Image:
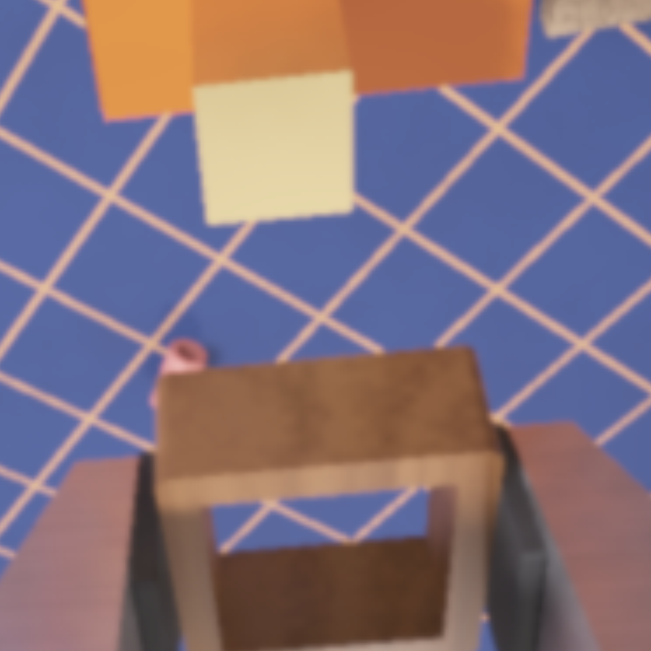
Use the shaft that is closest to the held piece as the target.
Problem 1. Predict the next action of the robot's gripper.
It's lined up and straight, so push it straight on.
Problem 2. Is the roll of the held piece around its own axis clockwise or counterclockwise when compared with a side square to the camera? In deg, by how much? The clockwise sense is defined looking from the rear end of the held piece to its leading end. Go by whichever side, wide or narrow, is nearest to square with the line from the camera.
clockwise, 3°
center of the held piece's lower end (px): [318, 470]
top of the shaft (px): [276, 151]
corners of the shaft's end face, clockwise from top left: [192, 87], [351, 71], [352, 210], [208, 224]
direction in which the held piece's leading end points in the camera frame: [-0.03, -0.79, 0.61]
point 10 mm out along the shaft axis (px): [280, 195]
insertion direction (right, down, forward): [-0.03, -0.79, 0.61]
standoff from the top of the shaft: 59.1 mm
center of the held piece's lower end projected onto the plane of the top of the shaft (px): [284, 155]
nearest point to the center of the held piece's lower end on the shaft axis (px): [308, 466]
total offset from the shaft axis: 1.2 mm
